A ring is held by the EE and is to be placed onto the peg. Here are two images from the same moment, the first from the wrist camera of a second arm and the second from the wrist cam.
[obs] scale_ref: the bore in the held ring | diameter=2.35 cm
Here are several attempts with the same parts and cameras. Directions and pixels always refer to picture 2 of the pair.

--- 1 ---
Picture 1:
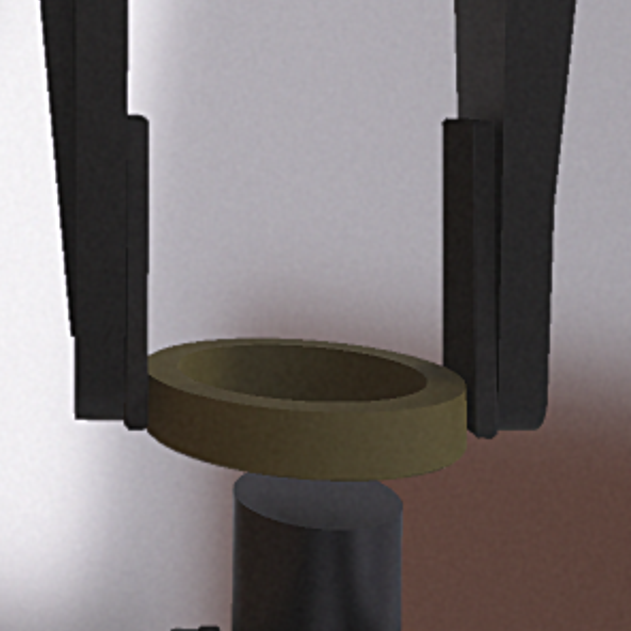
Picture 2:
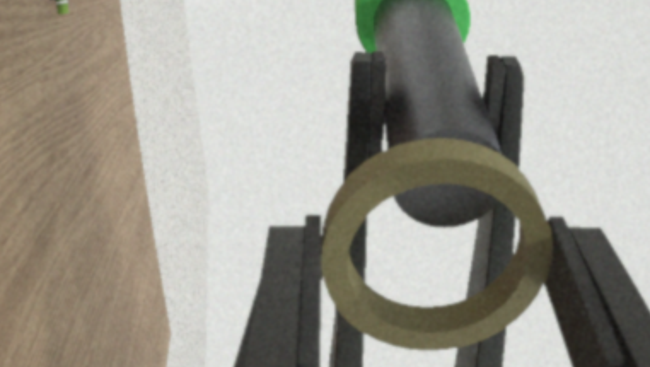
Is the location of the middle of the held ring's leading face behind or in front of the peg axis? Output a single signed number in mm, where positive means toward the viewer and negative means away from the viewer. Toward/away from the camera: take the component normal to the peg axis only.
-3.4
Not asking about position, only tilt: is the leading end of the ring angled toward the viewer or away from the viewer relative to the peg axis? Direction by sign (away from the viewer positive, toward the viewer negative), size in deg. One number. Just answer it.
3.4
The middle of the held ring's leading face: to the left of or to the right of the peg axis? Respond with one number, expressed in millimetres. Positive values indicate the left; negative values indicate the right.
3.5
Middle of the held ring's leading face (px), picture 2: [433, 237]
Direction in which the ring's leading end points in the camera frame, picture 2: [0.00, -0.57, 0.82]

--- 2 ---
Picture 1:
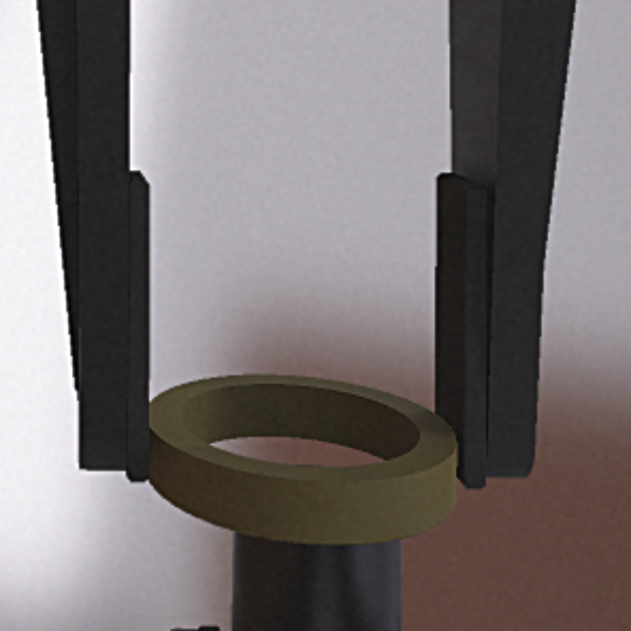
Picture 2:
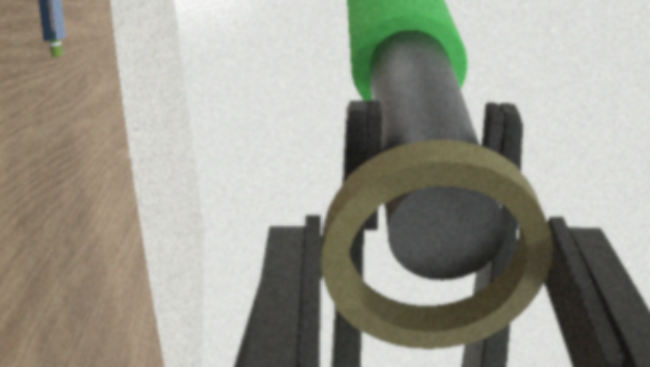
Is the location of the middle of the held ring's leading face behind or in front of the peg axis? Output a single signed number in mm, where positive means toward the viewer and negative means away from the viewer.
0.7
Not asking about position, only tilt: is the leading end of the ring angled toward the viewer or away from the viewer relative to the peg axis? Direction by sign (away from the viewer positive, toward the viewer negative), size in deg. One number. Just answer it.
-0.8
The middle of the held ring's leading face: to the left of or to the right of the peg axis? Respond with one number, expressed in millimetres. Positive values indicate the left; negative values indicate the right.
1.9
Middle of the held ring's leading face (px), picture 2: [433, 237]
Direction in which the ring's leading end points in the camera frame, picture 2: [0.00, -0.59, 0.80]
